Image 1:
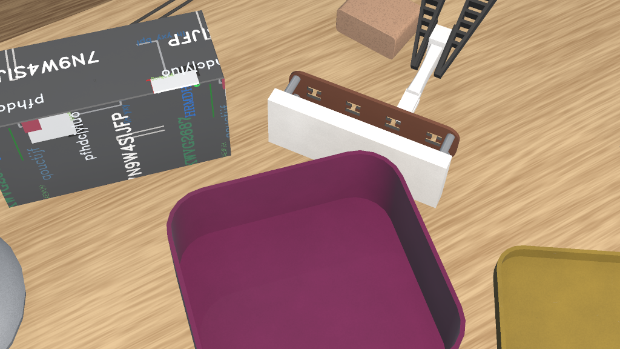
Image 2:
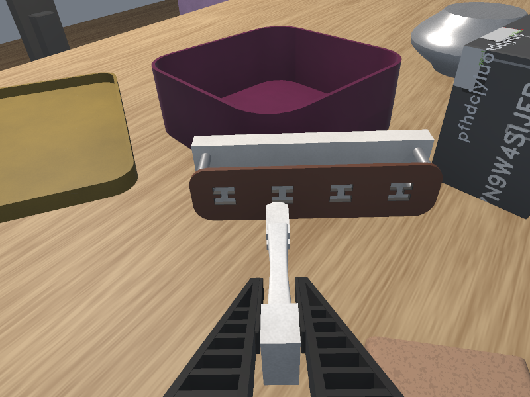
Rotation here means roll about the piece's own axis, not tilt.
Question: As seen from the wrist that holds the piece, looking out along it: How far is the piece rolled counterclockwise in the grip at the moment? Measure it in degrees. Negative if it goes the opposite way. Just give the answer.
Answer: 0
